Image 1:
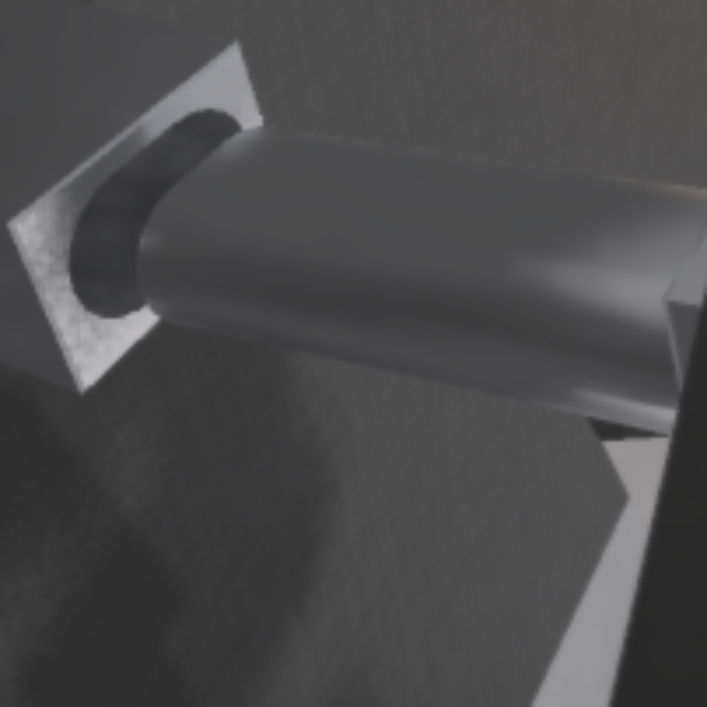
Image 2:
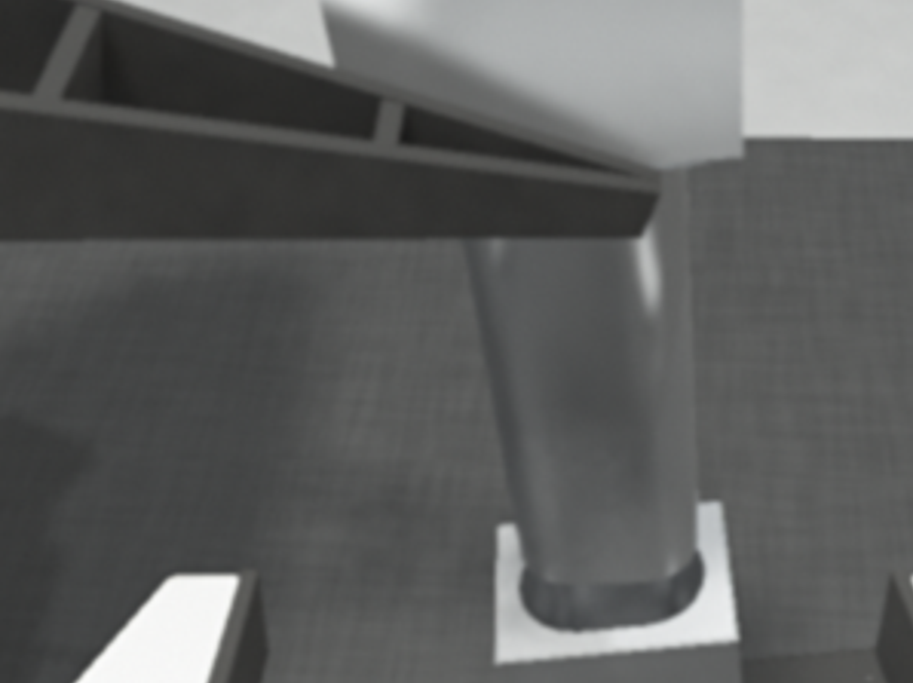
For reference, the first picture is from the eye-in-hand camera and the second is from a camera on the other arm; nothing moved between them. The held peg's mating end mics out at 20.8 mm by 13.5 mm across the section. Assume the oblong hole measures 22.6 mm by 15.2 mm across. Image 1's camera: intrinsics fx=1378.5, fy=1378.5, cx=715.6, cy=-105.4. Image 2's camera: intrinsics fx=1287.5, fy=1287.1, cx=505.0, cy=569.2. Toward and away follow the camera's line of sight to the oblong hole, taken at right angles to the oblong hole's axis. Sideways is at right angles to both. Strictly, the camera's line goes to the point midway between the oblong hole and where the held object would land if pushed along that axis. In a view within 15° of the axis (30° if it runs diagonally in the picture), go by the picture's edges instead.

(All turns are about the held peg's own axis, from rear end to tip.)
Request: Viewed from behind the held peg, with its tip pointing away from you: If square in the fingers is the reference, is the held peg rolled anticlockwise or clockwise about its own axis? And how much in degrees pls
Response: 0°
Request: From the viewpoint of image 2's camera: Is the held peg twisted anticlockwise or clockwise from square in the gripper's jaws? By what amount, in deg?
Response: 0°
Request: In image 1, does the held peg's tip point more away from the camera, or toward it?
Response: Away
